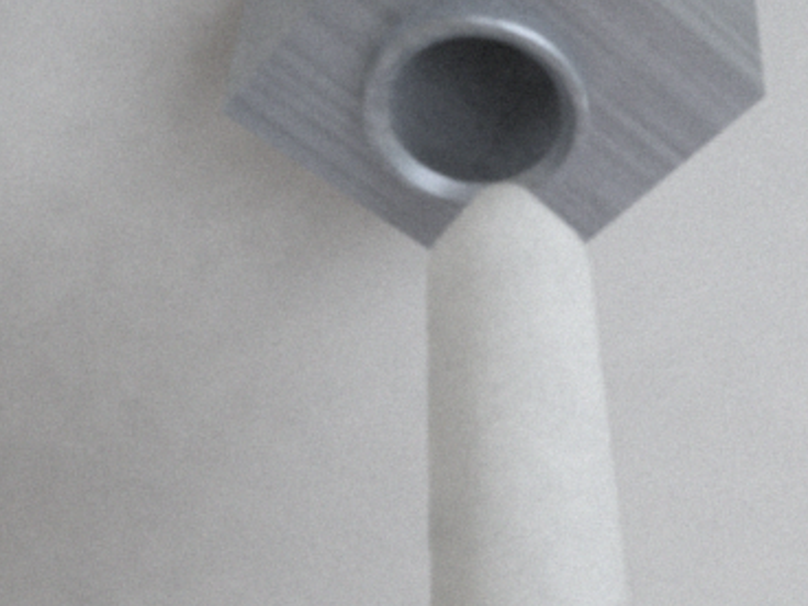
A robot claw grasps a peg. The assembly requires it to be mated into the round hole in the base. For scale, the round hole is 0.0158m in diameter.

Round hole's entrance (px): [474, 122]
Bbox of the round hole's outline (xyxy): [386, 45, 561, 192]
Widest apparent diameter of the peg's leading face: 66 px
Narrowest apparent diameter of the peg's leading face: 53 px
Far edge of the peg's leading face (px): [502, 237]
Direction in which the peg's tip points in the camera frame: [-0.06, -0.80, 0.60]
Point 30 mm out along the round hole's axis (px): [457, 365]
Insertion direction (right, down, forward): [0.02, -0.82, 0.57]
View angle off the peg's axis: 38°
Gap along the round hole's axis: 7.1 mm
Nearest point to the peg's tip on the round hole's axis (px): [470, 174]
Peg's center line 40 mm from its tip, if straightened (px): [485, 573]

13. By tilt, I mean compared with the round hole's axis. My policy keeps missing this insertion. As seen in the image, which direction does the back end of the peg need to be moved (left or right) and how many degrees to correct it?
Left, 4 degrees

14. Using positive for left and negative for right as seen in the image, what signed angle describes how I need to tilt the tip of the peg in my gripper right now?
-4°

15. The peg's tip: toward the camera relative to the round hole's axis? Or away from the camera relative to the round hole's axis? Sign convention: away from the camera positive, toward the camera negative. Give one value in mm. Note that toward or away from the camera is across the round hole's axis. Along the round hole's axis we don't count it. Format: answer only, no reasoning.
3.8

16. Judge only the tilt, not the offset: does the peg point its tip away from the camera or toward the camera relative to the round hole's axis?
Away

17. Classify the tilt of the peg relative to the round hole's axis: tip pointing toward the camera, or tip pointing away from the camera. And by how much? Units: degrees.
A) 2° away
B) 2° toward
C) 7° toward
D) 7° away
A
